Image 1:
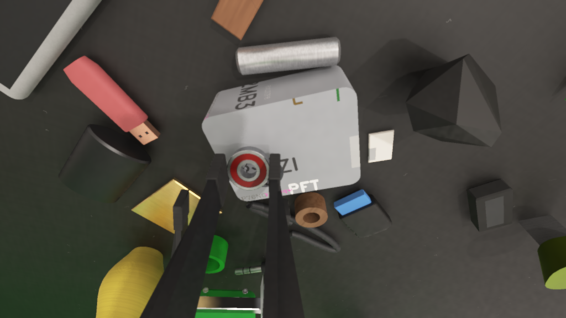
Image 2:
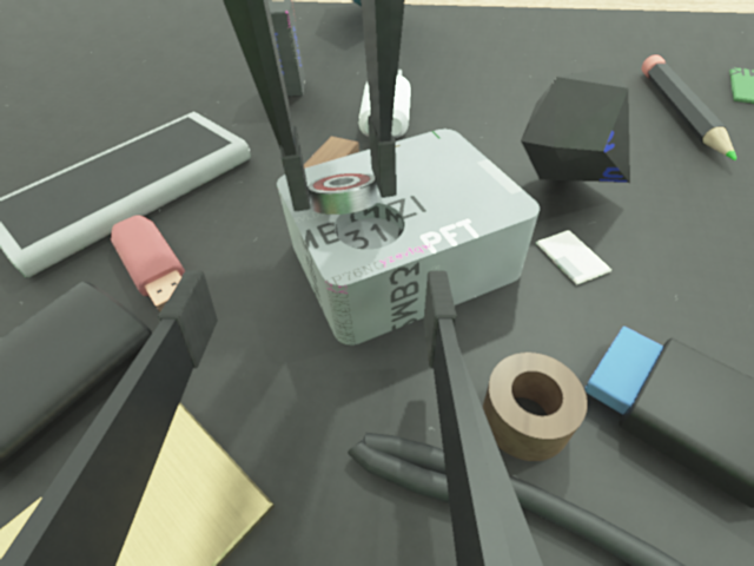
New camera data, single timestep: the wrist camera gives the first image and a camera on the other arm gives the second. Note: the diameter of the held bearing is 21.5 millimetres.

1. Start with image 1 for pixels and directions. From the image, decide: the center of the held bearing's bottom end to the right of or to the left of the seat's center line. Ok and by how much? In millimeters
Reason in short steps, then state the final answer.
Leading end at (250, 166), seat at (263, 173)
Gap along the axis ≈ 3.8 mm
Pushed straight in, it lands at (250, 161)
Its miss has a component of 13.9 px to the left
Scale that way ≈ 1.84 px/mm
Offset = 13.9 / 1.84 = 7.6 mm
Answer: 7.6 mm left
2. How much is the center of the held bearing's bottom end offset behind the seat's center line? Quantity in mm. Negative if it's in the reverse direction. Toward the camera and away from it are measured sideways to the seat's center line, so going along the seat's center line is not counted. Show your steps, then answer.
Image 1: leading end at (250, 166), seat at (263, 173)
Image 2: leading end at (344, 202), seat at (369, 224)
Let g be the gap along the axis, d the offset away from image 1's camera, and s the offset to the right in image 1
s ≈ -7.6 mm
In image 1 it looks -3.0 mm out along the axis: 0.67 g + 0.74 d + 0.03 s = -3.0
In image 2 it looks 7.7 mm out along the axis: 0.76 g - 0.65 d - 0.02 s = 7.7
Solving: g = 3.8 mm, d = -7.2 mm
Answer: -7.2
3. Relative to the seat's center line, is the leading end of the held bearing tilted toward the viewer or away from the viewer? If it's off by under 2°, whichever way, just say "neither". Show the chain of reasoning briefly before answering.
If it were straight, the held bearing would be seen about 41° from end-on
It's seen about 22° from end-on
Its rear end leans 41 - 22 = 19° toward the viewer, so its leading end points away from the viewer
Answer: away
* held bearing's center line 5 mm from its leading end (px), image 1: (248, 169)
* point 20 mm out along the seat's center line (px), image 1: (261, 200)
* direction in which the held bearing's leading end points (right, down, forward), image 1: [0.00, -0.33, 0.94]
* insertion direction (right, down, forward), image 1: [0.00, -0.63, 0.78]
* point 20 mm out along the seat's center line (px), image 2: (365, 170)
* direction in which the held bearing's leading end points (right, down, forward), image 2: [0.11, 0.87, 0.48]
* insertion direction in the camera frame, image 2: [0.05, 0.66, 0.75]
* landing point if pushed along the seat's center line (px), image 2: (345, 211)
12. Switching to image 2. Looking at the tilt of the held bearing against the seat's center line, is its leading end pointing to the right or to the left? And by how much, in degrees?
2° right
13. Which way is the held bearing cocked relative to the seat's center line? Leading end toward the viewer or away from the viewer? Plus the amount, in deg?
20° toward
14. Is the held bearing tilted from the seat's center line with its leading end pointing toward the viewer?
yes
